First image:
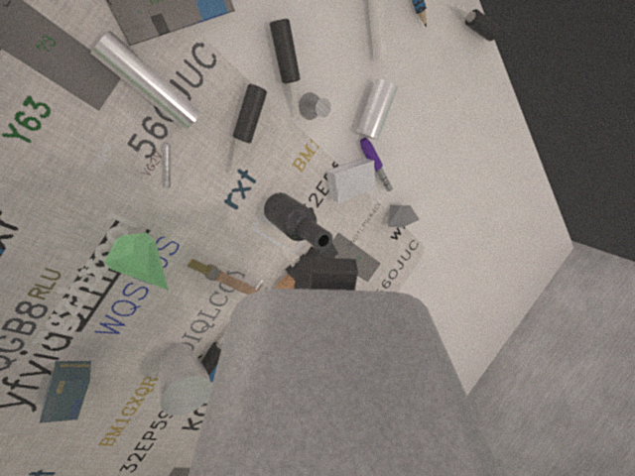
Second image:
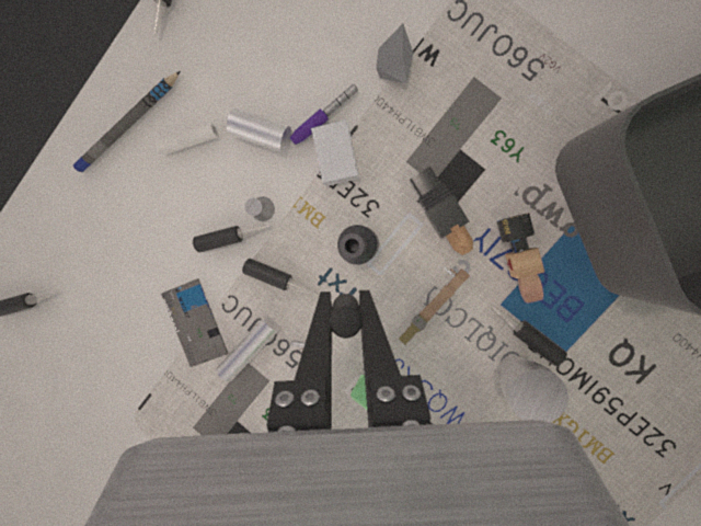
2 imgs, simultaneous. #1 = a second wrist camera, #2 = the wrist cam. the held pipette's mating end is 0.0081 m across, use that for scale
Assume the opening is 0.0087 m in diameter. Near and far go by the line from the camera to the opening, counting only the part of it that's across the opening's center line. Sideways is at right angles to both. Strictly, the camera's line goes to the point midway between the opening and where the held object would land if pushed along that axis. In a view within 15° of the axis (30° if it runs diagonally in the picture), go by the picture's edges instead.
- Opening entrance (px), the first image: [323, 240]
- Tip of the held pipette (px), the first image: [282, 245]
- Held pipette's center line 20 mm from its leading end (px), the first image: [297, 263]
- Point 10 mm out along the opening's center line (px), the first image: [331, 246]
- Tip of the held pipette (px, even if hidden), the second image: [345, 298]
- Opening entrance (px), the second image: [351, 245]
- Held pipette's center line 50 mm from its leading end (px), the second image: [345, 316]
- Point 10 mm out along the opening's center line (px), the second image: [349, 246]
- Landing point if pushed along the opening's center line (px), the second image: [345, 298]
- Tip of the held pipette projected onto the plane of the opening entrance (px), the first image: [281, 244]
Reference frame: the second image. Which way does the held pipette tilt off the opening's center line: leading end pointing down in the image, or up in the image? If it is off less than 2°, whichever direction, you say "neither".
neither
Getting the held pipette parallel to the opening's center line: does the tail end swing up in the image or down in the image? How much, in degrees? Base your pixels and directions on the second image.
Down, 0.5°
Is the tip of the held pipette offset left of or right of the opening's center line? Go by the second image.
Left
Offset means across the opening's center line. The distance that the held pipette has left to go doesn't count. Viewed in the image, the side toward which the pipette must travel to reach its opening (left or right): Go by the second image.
Right
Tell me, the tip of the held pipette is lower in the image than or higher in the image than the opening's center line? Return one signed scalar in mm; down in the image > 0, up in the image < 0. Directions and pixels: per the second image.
30
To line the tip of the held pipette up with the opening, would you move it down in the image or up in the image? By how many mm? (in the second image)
Up, 30 mm
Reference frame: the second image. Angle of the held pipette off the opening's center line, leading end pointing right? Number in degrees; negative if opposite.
-7.3
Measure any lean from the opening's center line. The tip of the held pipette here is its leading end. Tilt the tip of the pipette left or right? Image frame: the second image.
Right
